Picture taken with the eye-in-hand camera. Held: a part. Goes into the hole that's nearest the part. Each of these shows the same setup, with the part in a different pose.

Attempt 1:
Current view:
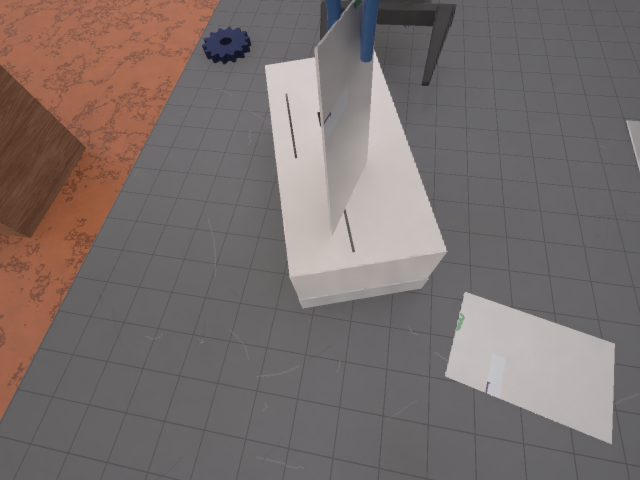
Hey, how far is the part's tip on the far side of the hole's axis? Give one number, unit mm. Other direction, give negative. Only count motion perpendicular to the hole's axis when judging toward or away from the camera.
4
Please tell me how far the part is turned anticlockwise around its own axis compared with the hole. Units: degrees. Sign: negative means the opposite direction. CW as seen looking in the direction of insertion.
-31
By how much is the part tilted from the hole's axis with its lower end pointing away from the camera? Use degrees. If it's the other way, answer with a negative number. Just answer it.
-8
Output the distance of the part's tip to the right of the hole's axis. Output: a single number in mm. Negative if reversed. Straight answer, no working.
3
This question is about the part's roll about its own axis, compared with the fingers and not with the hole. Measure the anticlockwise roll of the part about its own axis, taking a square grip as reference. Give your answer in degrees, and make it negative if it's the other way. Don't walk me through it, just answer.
-20
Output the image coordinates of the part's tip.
[350, 195]
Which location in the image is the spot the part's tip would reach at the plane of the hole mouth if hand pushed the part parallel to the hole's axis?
[350, 199]
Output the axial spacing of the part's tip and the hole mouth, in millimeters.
3 mm

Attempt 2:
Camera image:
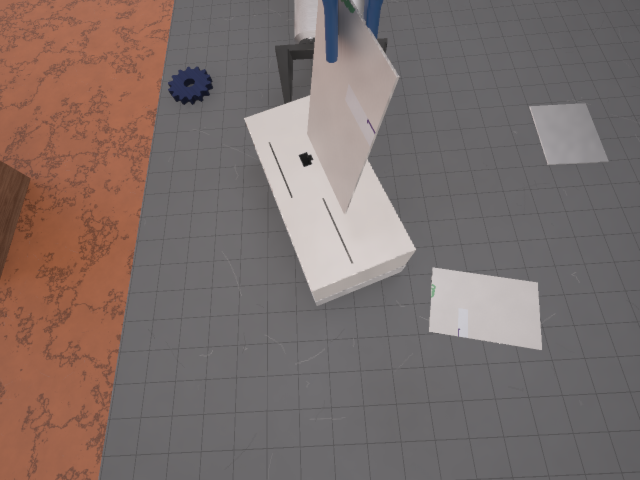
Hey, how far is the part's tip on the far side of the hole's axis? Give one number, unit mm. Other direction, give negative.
9
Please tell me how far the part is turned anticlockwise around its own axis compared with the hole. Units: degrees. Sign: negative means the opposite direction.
0
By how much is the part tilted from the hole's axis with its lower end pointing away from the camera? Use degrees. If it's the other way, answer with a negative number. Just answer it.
-1
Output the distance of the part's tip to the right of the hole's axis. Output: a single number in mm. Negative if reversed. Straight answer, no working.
-6
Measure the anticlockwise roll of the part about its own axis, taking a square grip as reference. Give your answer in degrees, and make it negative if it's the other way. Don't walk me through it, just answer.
24
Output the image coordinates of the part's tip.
[325, 172]
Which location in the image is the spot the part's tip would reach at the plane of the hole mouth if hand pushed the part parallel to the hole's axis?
[328, 217]
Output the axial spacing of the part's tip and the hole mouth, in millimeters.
60 mm

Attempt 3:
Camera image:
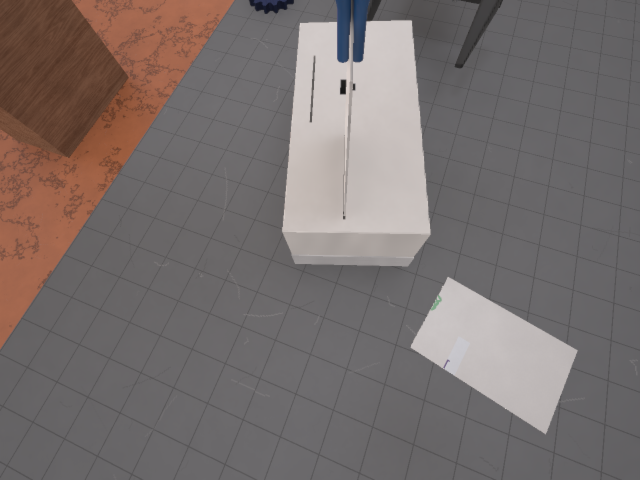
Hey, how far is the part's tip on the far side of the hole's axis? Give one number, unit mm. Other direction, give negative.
0
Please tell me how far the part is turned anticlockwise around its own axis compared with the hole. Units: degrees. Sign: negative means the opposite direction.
0
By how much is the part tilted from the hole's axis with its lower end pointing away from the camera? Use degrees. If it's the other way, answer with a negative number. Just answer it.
0
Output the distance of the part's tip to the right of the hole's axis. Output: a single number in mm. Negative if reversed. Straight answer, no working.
0
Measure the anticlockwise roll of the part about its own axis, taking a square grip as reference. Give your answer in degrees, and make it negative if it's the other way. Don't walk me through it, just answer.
0
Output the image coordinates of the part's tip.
[345, 171]
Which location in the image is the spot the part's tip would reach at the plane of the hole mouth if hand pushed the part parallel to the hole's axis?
[344, 175]
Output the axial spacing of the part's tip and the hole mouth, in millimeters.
4 mm

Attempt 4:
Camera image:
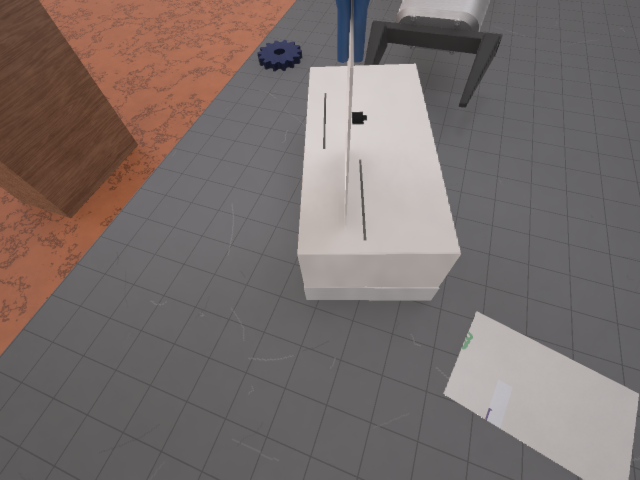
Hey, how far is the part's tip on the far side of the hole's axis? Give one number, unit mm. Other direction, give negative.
7
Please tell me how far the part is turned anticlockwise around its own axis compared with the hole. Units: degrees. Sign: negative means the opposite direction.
-1
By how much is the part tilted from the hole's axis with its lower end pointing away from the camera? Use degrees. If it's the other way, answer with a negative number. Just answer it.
5
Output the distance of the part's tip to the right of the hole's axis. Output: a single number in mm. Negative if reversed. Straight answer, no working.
-9
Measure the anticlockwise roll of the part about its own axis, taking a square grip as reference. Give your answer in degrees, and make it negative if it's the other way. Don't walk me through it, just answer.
0
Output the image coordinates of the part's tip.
[345, 182]
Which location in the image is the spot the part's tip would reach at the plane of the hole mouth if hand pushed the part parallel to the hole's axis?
[345, 185]
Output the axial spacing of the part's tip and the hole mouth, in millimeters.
3 mm

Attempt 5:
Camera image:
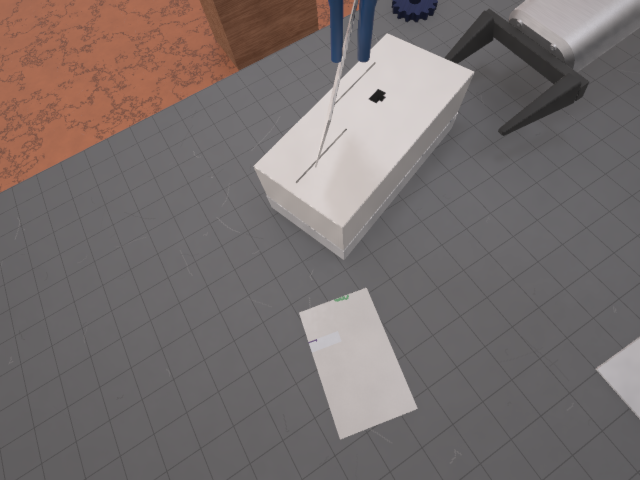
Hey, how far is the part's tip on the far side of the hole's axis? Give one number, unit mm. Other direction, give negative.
-5
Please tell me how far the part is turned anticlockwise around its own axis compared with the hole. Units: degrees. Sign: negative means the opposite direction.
26
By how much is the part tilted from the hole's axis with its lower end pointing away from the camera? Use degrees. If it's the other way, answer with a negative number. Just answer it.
27
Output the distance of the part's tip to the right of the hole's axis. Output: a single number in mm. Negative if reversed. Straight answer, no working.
5
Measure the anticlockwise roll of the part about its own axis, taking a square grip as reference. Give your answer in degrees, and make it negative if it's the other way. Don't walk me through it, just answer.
-12
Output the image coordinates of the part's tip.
[326, 120]
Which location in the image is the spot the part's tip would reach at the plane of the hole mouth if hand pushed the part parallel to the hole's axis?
[330, 160]
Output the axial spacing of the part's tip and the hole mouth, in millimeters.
37 mm

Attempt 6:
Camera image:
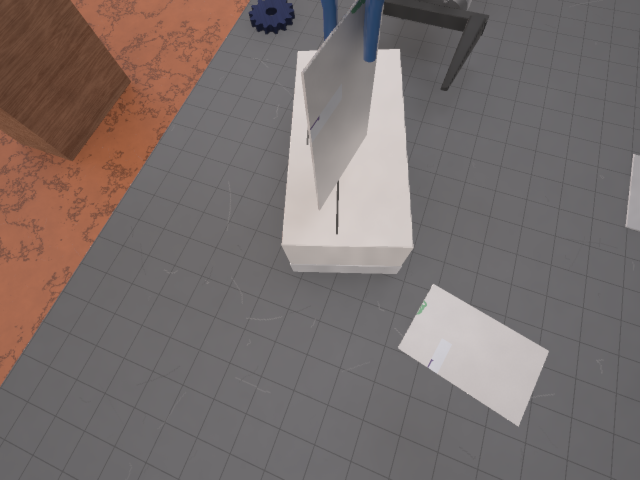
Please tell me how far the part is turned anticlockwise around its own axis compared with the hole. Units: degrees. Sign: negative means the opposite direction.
-28
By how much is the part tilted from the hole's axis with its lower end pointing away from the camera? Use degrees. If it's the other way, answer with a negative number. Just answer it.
0
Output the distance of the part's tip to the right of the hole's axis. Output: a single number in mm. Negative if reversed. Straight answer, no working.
3
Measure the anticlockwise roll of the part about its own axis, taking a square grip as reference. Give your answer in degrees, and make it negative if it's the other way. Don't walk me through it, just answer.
-28
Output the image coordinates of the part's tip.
[343, 171]
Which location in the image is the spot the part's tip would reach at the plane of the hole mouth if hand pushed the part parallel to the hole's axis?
[342, 193]
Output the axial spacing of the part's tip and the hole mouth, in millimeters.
26 mm
